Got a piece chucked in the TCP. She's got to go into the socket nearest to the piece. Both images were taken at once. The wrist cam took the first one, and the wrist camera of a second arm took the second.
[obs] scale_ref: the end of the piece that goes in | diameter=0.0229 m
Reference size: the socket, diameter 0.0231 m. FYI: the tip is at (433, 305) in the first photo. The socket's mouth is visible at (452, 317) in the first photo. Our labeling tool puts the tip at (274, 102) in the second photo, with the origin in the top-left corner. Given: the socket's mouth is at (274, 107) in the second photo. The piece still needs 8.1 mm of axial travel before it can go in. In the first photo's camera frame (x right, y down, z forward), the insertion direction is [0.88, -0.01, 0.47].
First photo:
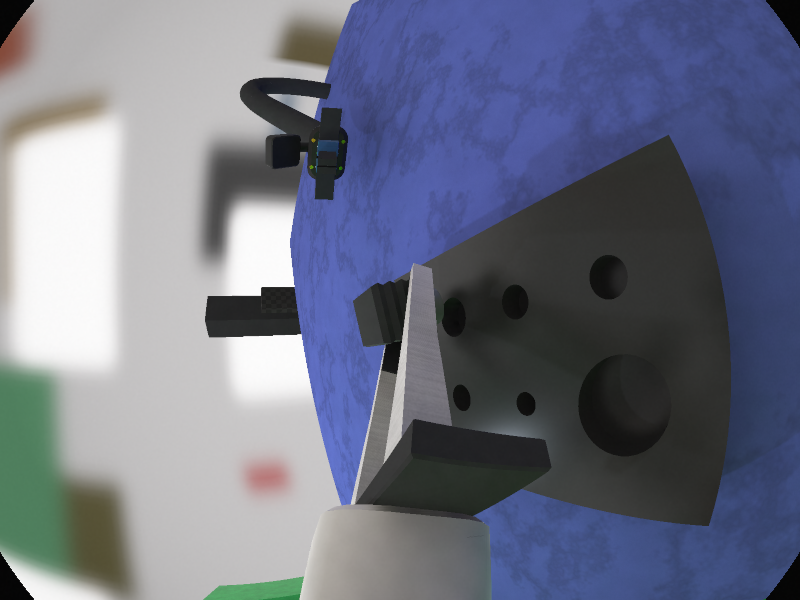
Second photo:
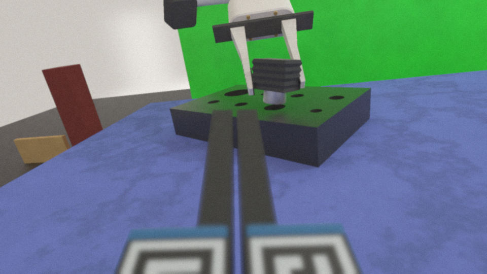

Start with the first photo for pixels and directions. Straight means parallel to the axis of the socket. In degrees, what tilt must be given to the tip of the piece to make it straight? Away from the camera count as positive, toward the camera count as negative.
+4°
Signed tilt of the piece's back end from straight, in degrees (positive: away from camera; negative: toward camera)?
+4°
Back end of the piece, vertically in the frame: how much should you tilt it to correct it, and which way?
9°, up
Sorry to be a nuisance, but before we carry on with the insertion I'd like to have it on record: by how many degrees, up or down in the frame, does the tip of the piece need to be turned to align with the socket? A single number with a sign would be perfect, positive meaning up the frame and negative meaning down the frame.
-9°
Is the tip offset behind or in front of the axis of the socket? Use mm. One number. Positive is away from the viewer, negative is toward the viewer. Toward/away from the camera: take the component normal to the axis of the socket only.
7.5
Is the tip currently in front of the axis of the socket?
No
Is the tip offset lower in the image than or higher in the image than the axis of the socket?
Higher
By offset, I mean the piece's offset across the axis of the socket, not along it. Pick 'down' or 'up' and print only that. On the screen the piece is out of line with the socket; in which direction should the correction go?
down
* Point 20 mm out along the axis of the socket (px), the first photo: (424, 318)
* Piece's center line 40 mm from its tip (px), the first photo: (370, 318)
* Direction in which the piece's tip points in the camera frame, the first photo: [0.89, -0.17, 0.42]
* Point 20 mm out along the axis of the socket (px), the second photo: (272, 88)
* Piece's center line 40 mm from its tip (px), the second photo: (276, 61)
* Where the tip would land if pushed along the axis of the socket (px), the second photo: (275, 109)
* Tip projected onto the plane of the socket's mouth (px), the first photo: (444, 305)
